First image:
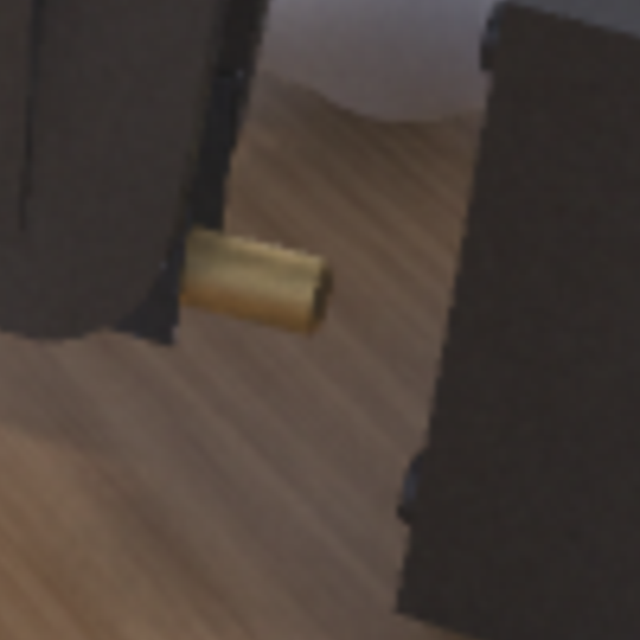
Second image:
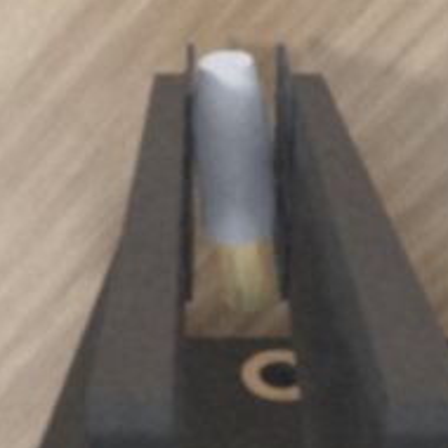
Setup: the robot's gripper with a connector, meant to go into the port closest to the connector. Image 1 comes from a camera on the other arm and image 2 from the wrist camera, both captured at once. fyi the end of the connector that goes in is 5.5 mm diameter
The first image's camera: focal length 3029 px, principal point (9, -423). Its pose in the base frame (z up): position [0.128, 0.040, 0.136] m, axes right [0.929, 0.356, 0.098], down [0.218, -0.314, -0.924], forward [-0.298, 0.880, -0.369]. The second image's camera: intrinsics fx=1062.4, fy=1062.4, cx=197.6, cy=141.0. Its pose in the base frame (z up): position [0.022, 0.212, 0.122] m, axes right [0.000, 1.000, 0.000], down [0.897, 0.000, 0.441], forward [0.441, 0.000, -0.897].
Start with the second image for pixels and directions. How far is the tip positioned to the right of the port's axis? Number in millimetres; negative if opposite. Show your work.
Tip at (246, 302), port at (280, 374)
Gap along the axis ≈ 10.9 mm
Pushed straight in, it lands at (244, 373)
Its miss has a component of 36.4 px to the left
Scale that way ≈ 7.95 px/mm
Offset = 36.4 / 7.95 = 4.6 mm
=> -4.6
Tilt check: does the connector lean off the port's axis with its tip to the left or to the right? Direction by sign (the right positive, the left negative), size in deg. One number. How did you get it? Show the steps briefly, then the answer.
Tip at (246, 302)
30 mm back along its center line: (226, 75)
If it were straight, that would be at (251, 73)
The difference has a component of 25.0 px to the left
At about 9.16 px/mm, that's 25.0 / 9.16 = 2.7 mm
Its back end leans asin(2.7 / 30) = 5° that way, so its tip points to the right
=> +5
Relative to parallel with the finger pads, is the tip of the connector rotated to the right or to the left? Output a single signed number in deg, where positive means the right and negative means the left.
+5
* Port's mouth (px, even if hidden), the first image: (495, 308)
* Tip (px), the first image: (327, 300)
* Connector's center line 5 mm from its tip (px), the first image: (257, 283)
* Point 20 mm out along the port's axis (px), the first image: (222, 227)
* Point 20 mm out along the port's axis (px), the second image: (286, 238)
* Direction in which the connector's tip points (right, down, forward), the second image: [0.09, 0.89, 0.44]
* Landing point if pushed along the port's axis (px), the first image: (480, 346)
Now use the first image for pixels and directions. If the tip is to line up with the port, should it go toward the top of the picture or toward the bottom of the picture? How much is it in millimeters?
Up, 2.8 mm
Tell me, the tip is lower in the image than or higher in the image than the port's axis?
Lower
